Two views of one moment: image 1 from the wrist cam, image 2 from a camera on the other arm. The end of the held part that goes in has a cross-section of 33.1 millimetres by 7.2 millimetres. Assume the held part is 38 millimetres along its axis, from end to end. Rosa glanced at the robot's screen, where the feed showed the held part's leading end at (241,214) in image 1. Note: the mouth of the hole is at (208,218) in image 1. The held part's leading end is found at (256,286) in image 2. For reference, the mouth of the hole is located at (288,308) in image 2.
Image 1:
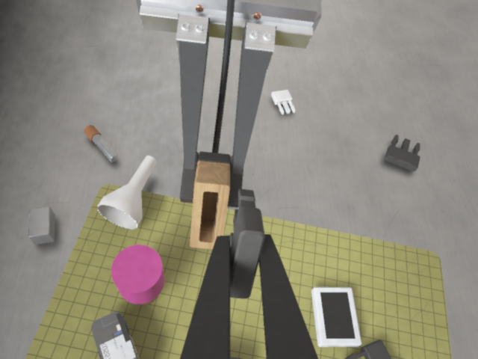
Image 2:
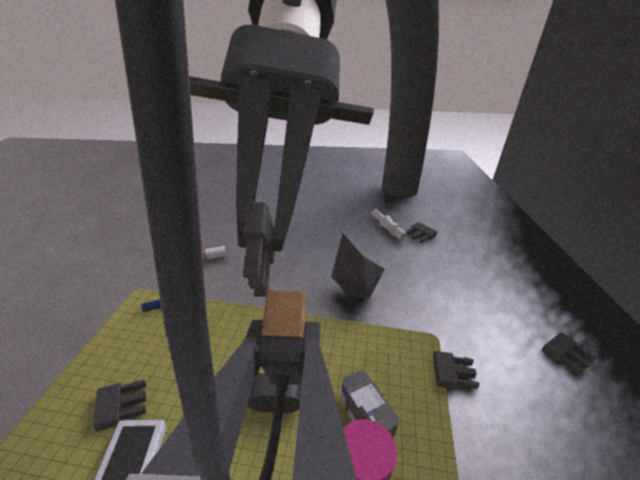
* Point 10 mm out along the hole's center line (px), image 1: (207,230)
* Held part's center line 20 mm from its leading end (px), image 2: (259,250)
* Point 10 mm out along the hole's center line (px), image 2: (289,289)
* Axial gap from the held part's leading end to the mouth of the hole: 7 mm
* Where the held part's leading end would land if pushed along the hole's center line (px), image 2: (254,299)
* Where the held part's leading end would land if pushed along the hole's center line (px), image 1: (241,206)
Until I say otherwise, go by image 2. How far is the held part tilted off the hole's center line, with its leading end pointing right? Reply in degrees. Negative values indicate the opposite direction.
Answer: +1.8
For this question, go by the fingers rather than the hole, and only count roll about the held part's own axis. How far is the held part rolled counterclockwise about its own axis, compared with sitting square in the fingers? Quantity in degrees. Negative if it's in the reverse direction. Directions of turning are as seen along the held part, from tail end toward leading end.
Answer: -11.4
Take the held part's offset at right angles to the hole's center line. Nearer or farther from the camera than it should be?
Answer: nearer
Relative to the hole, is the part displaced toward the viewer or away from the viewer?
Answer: Toward the viewer
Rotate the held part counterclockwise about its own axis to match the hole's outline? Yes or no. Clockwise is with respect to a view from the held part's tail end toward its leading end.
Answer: Yes
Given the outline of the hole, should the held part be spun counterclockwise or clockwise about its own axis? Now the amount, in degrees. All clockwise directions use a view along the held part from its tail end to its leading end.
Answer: 2.3 deg counterclockwise
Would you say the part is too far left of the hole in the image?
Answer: Yes
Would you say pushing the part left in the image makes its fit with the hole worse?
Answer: Yes
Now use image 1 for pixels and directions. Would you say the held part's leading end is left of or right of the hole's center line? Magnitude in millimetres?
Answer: 16 mm right
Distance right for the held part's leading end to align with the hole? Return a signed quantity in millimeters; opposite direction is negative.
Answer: -16
